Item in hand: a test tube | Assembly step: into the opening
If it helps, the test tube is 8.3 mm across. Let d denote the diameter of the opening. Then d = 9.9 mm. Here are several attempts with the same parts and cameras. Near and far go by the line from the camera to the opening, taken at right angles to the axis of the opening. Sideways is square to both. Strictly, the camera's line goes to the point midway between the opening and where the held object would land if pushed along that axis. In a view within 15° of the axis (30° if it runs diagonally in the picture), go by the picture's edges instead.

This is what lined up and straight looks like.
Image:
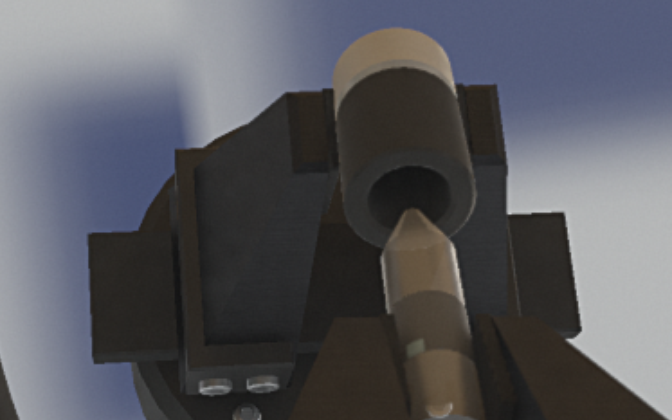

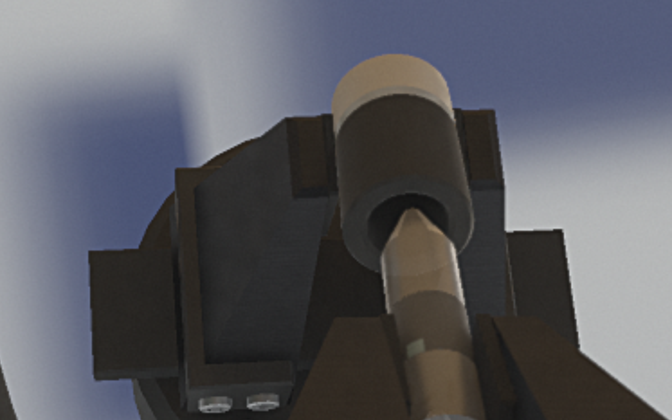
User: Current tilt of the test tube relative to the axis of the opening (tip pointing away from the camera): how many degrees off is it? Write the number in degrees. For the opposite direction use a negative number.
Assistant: 0
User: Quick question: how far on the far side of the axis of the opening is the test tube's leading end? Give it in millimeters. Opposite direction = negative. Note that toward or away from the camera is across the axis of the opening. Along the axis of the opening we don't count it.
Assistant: -3
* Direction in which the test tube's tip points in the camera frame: [-0.01, -0.70, 0.71]

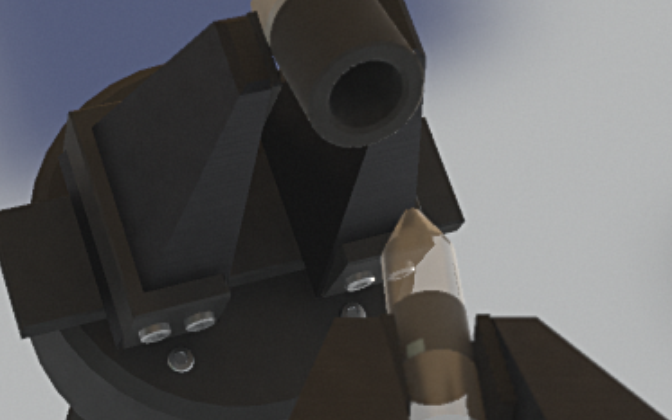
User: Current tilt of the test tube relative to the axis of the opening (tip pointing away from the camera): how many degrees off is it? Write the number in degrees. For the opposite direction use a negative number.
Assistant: 8
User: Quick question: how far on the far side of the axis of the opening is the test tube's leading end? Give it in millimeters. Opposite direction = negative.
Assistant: 1
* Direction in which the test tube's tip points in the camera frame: [-0.01, -0.70, 0.71]

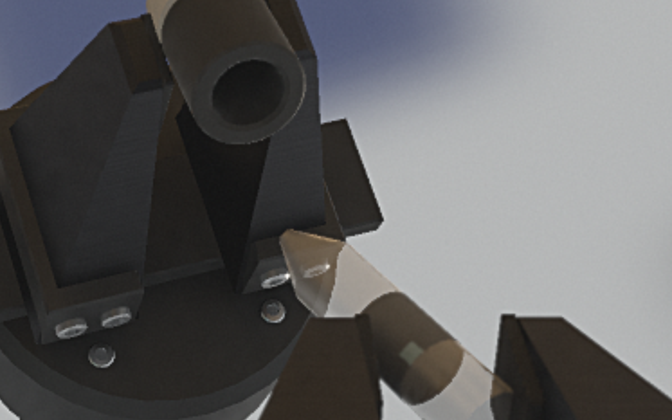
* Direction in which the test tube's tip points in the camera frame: [-0.55, -0.58, 0.60]

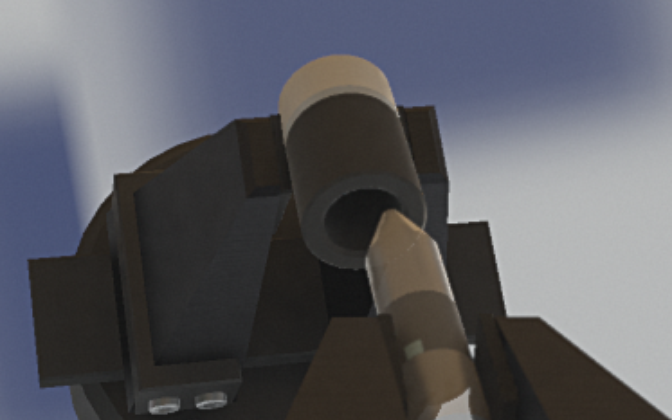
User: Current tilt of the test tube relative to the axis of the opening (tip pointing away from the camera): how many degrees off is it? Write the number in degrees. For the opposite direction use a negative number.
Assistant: 0
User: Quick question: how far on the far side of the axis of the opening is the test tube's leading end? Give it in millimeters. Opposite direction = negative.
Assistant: -5
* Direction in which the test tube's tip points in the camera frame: [-0.10, -0.70, 0.71]

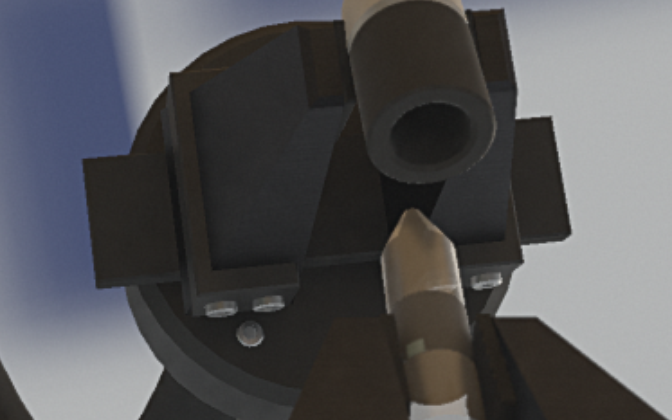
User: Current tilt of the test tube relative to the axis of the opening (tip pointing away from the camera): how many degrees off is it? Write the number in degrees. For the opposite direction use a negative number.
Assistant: 7
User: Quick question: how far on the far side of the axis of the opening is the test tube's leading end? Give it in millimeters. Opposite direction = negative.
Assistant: 2
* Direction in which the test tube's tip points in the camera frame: [-0.01, -0.70, 0.71]

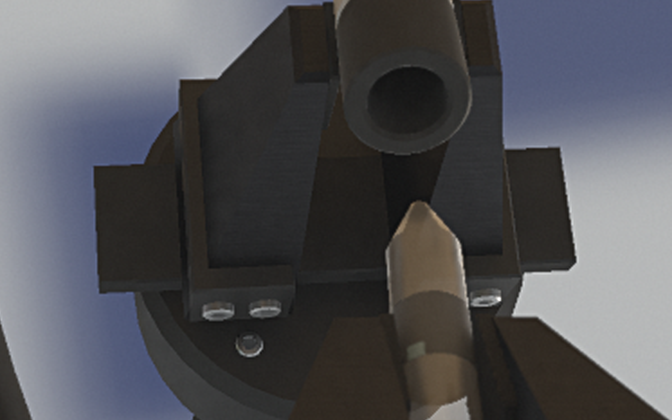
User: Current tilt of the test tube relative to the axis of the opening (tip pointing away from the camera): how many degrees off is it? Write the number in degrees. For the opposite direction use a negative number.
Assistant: -3
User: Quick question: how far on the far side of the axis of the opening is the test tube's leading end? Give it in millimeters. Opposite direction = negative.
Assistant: 4
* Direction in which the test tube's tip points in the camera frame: [0.02, -0.74, 0.67]
